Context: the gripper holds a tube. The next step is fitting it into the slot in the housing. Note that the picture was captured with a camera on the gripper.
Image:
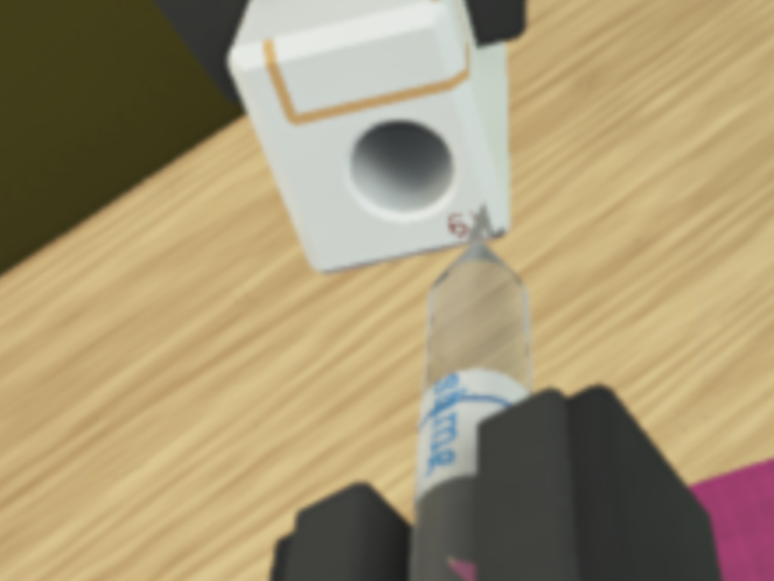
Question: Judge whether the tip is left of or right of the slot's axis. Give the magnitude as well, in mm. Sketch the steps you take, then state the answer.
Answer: Tip at x=479, y=251, slot at x=401, y=171
Gap along the axis ≈ 22.4 mm
Pushed straight in, it lands at x=480, y=150
Its miss has a component of 77.4 px right
Scale that way ≈ 8.08 px/mm
Offset = 77.4 / 8.08 = 9.6 mm
Final answer: right, 9.6 mm
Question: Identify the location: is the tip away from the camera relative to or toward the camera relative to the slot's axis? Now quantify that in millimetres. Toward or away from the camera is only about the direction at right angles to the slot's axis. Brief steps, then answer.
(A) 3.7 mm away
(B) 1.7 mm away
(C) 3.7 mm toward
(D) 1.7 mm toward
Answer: Tip at x=479, y=251, slot at x=401, y=171
Gap along the axis ≈ 22.4 mm
Pushed straight in, it lands at x=480, y=150
Its miss has a component of 26.0 px toward the camera
Scale that way ≈ 7.05 px/mm
Offset = 26.0 / 7.05 = 3.7 mm
Final answer: C
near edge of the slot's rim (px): x=403, y=124
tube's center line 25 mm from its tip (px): x=477, y=400
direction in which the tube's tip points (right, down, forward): [0.00, -0.59, 0.80]
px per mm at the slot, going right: 8.0
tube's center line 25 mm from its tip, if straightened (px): x=477, y=400
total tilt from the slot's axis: 0°
